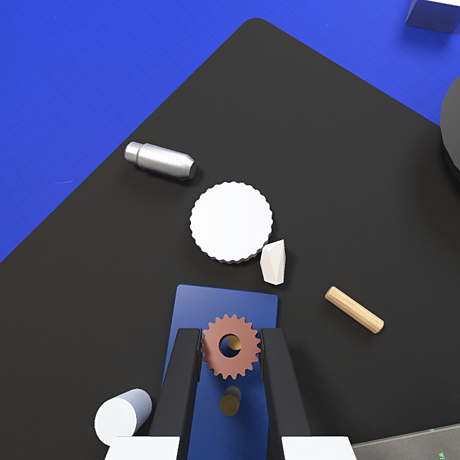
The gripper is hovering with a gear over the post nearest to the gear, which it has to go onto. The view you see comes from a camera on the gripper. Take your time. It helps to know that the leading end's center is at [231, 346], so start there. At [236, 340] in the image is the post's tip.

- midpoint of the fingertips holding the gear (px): [230, 342]
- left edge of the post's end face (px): [226, 340]
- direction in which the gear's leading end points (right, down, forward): [0.08, 0.40, 0.91]
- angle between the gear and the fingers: 40°
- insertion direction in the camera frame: [0.09, 0.25, 0.96]
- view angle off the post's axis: 6°
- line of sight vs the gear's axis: 6°
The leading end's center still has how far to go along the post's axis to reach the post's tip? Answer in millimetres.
Unclear when looking along the axis: roughly 3 to 24 mm. A look from the side would settle it.
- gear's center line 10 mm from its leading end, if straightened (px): [229, 348]
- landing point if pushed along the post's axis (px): [232, 345]
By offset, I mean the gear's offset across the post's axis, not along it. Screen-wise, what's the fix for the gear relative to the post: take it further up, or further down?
Take it further up on the screen.
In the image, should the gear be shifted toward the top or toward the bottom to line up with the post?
Toward the top
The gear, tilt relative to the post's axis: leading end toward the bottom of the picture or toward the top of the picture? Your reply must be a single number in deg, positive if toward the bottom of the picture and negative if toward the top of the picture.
9
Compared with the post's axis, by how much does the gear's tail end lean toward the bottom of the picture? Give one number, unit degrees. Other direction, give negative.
-9
